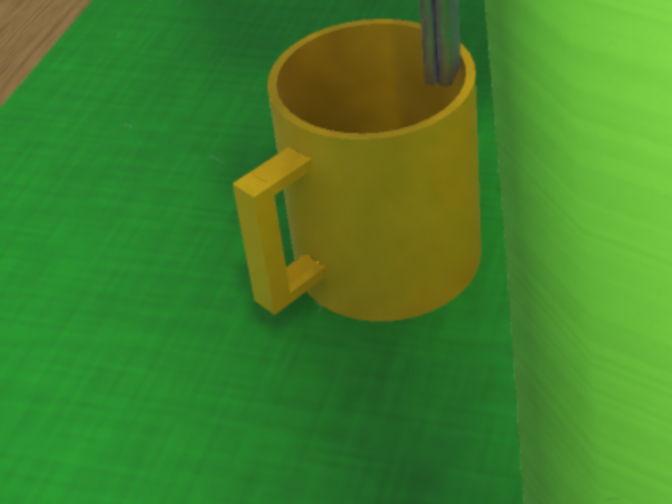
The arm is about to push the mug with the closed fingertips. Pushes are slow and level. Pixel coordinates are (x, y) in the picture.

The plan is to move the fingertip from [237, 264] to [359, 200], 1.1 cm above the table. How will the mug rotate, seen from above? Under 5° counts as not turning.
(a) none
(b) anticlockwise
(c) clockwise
c
